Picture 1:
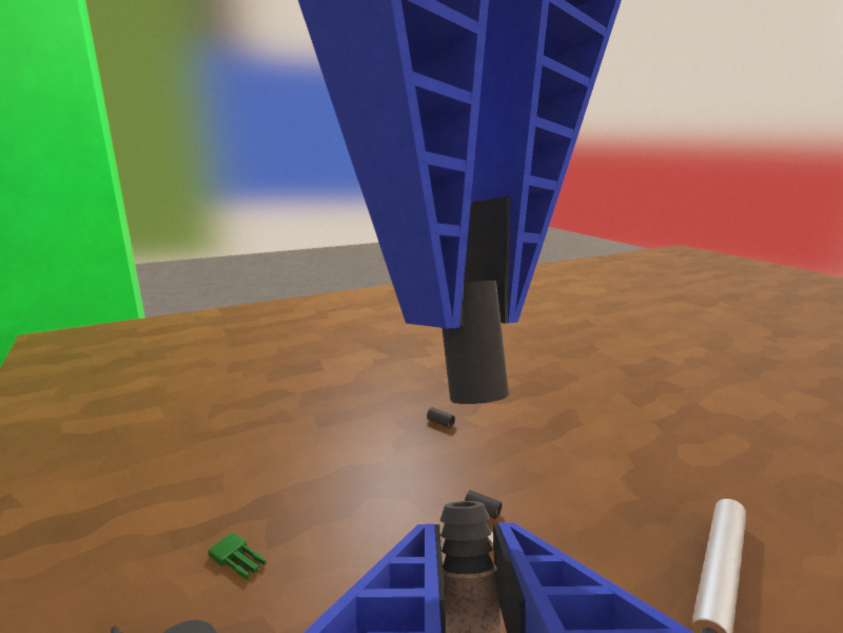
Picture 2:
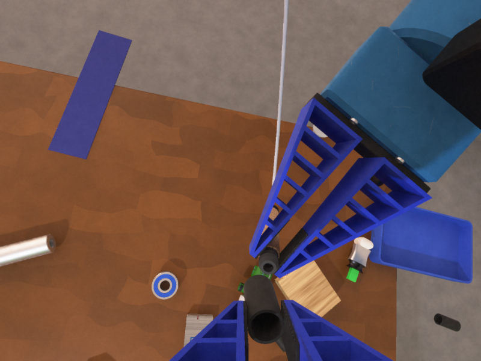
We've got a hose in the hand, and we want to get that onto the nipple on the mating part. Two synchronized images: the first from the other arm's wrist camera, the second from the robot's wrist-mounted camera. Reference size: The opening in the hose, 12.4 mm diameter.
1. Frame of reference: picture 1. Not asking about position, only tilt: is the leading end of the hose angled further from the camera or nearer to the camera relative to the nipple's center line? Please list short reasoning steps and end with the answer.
If it were straight, the hose would be seen about 92° from end-on
It's seen about 80° from end-on
Its tail end leans 92 - 80 = 12° nearer to the camera, so its leading end points further from the camera
Final answer: Further

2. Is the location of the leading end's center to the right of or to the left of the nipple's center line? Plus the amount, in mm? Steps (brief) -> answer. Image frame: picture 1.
Leading end at [479, 398], nipple at [463, 504]
Gap along the axis ≈ 25.0 mm
Pushed straight on, it lands at [487, 503]
Its miss has a component of 23.9 px to the right
Scale that way ≈ 4.16 px/mm
Offset = 23.9 / 4.16 = 5.7 mm
Final answer: Right, 5.7 mm
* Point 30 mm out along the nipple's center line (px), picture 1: [455, 379]
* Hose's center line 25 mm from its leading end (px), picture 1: [468, 299]
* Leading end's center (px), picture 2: [258, 288]
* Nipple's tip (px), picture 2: [268, 267]
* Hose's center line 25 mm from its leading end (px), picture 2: [264, 320]
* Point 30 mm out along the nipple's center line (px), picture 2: [266, 302]
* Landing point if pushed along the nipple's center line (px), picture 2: [261, 261]
